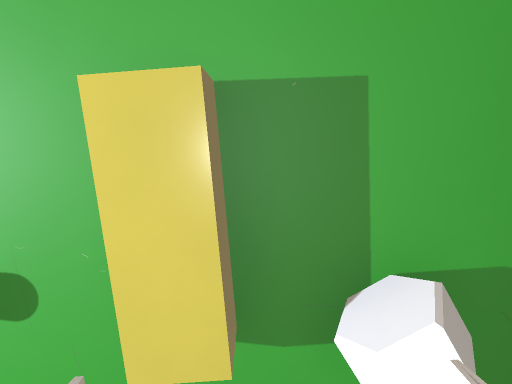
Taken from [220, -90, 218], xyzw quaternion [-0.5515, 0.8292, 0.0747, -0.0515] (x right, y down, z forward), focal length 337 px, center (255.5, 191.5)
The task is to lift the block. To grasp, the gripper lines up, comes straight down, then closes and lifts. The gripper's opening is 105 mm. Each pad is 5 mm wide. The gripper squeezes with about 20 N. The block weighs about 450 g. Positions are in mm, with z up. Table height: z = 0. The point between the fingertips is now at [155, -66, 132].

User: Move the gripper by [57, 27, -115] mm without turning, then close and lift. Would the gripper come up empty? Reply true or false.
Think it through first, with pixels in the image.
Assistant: Open fingertips: [96, 180] and [270, 172]
Their height above the table: 17 mm
Way in: clear.
The fingers overlap it by 34 mm from their tips.
Width at the pads: 59 mm
Once gripped, the pads press on it head-on.
Weight: about 450 g
Center of mass: [172, 226], 29 mm horizontally from the middle of where it's gripped
The pads can hold that.
Answer: false
